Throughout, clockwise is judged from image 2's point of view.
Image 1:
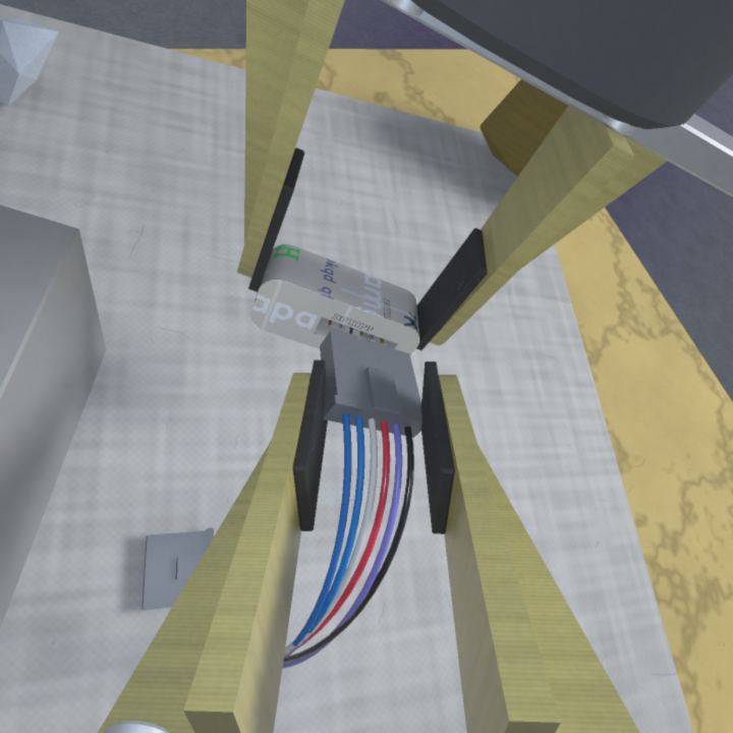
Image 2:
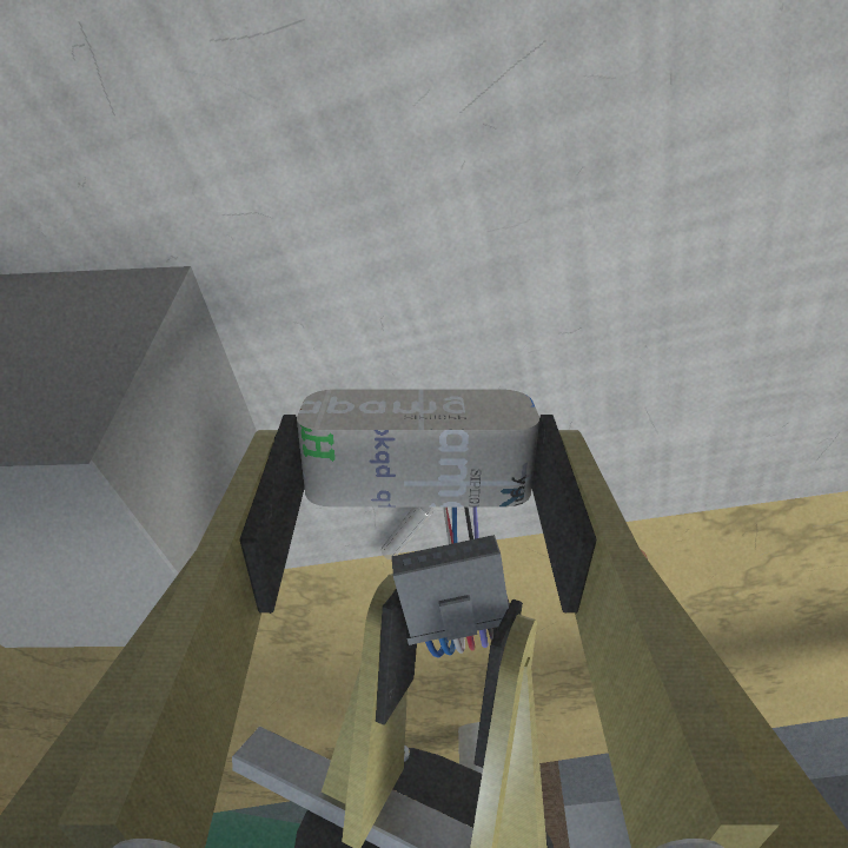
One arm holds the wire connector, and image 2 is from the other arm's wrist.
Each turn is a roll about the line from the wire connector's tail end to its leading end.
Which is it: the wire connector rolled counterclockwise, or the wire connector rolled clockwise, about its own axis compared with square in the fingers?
counterclockwise
